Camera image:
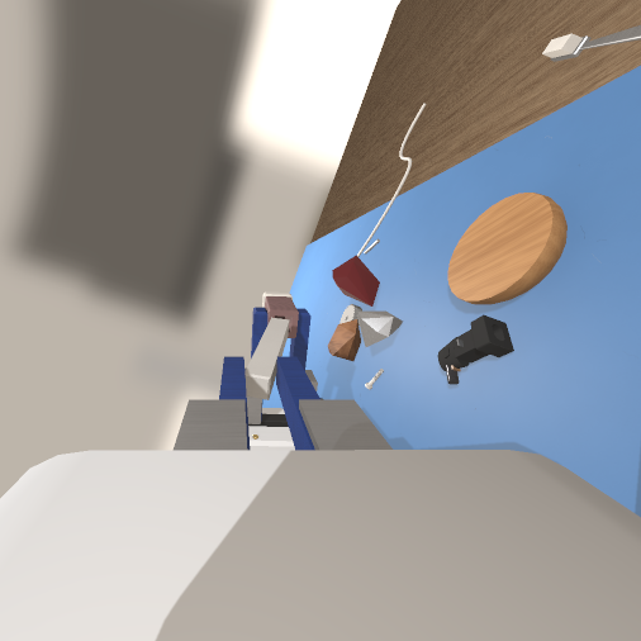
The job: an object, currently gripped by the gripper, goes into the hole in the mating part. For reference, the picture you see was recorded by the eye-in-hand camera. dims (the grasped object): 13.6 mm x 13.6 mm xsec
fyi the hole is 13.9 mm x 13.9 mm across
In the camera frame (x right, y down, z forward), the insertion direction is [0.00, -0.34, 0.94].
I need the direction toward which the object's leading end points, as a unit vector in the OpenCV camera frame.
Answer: [0.26, -0.33, 0.91]
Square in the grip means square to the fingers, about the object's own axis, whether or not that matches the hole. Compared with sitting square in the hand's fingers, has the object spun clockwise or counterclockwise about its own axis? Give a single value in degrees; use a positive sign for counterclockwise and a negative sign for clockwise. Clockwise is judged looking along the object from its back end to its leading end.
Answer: -2
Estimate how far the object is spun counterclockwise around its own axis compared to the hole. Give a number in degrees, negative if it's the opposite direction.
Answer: 0
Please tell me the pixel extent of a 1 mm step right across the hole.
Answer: 1.3
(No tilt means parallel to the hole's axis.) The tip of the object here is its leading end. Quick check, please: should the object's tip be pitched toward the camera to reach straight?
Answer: Yes
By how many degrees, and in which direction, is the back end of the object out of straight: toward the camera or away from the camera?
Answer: 5°, toward the camera
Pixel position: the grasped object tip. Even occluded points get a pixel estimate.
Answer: [279, 326]
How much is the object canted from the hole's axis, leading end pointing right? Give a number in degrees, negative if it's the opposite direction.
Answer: 14
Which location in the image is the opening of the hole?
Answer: [282, 324]
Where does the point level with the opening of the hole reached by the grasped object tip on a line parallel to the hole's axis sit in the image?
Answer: [278, 323]
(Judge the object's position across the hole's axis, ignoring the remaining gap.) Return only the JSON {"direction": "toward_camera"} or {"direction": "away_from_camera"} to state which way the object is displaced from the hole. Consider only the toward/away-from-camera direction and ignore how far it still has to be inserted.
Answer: {"direction": "toward_camera"}
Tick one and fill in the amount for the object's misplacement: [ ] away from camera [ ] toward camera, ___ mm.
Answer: Toward camera, 2.2 mm
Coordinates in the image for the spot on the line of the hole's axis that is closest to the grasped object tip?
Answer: [284, 327]
